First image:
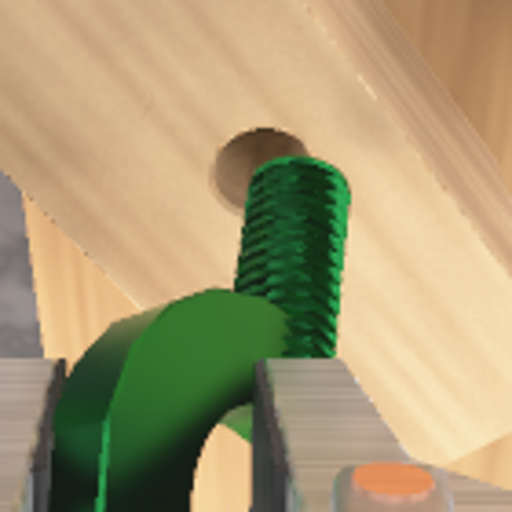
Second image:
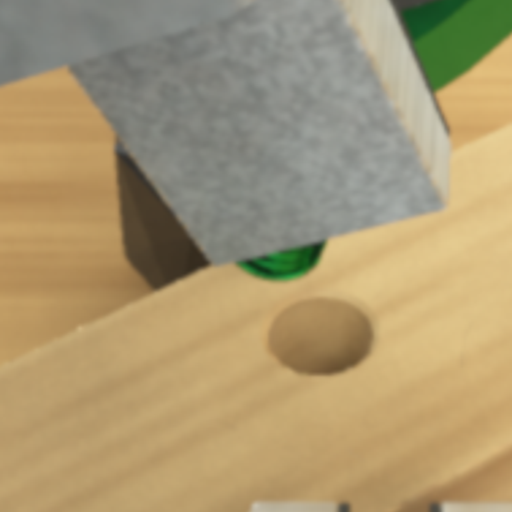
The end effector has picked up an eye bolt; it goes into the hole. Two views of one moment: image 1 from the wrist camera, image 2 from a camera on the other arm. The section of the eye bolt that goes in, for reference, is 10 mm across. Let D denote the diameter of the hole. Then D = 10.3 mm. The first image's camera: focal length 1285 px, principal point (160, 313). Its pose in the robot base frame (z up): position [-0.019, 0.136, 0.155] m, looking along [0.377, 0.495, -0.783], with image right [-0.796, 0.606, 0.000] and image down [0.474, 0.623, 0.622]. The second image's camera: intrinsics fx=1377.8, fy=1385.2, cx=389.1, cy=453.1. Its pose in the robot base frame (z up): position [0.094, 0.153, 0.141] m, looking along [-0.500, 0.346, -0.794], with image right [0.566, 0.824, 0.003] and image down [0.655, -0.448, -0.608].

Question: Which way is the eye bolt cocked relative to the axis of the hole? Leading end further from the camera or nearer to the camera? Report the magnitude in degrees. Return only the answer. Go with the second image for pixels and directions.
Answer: further, 12°
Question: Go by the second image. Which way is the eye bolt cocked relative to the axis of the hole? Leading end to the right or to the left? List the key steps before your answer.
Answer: Leading end at (271, 239)
10 mm back along its center line: (294, 172)
If it were straight, that would be at (263, 154)
The difference has a component of 29.7 px to the right
At about 11.59 px/mm, that's 29.7 / 11.59 = 2.6 mm
Its back end leans asin(2.6 / 10) = 15° that way, so its leading end points to the left
So: left
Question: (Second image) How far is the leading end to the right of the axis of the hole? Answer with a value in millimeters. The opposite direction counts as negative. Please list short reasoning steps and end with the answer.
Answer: Leading end at (271, 239), hole at (320, 331)
Gap along the axis ≈ 9.3 mm
Pushed straight in, it lands at (277, 309)
Its miss has a component of 41.4 px to the left
Scale that way ≈ 10.31 px/mm
Offset = 41.4 / 10.31 = 4.0 mm
So: -4.0
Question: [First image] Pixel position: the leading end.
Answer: (299, 187)
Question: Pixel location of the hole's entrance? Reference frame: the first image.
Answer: (263, 174)
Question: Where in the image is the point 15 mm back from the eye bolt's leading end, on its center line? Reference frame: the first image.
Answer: (284, 315)
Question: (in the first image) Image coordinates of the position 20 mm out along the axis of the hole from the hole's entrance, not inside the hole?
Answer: (277, 292)
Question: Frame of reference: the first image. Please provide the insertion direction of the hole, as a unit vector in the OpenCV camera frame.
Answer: [0.00, -0.62, 0.78]
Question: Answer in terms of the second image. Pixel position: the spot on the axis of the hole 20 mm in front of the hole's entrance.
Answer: (311, 171)
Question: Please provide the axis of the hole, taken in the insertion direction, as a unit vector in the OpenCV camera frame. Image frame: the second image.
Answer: [0.00, 0.61, 0.79]
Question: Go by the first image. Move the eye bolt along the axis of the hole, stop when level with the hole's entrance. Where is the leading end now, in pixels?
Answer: (292, 137)
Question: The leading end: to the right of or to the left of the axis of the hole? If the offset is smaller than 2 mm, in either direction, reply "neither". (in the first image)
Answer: right
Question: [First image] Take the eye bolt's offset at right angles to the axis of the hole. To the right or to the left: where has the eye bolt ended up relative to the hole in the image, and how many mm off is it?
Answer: To the right, 3.4 mm
